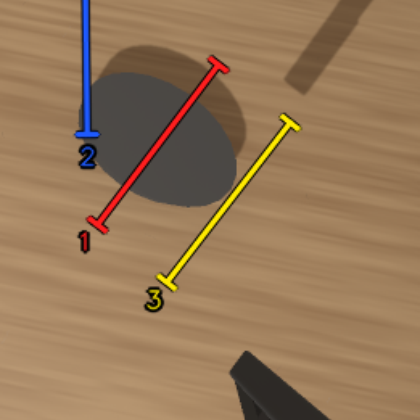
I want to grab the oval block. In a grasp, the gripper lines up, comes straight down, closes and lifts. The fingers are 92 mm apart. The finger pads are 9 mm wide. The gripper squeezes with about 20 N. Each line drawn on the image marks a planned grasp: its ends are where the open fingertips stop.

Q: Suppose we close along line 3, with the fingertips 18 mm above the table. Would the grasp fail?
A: Yes
